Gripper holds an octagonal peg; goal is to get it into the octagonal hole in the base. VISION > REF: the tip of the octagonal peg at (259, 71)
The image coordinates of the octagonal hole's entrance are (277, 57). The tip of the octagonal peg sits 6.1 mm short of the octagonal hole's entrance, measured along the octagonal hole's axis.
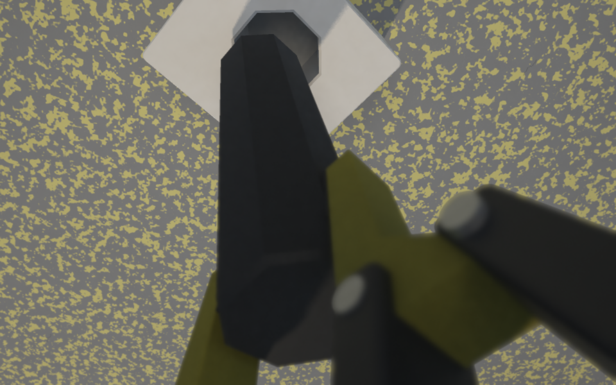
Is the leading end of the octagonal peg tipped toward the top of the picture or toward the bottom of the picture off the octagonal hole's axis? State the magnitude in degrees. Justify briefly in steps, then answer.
Leading end at (259, 71)
50 mm back along its center line: (270, 129)
If it were straight, that would be at (243, 114)
The difference has a component of 16.0 px toward the bottom of the picture
At about 3.19 px/mm, that's 16.0 / 3.19 = 5.0 mm
Its back end leans asin(5.0 / 50) = 6° that way, so its leading end points toward the top of the picture
=> up, 6°

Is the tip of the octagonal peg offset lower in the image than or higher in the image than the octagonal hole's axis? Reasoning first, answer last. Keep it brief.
Leading end at (259, 71), octagonal hole at (277, 57)
Gap along the axis ≈ 6.1 mm
Pushed straight in, it lands at (261, 67)
Its miss has a component of 10.2 px toward the bottom of the picture
Scale that way ≈ 2.52 px/mm
Offset = 10.2 / 2.52 = 4.0 mm
=> lower

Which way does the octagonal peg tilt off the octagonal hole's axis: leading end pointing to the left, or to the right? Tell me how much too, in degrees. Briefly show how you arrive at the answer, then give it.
Leading end at (259, 71)
50 mm back along its center line: (270, 129)
If it were straight, that would be at (243, 114)
The difference has a component of 25.8 px to the right
At about 3.36 px/mm, that's 25.8 / 3.36 = 7.7 mm
Its back end leans asin(7.7 / 50) = 9° that way, so its leading end points to the left
=> left, 9°
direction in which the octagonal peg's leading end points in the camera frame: [-0.15, -0.57, 0.81]
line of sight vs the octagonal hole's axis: 13°
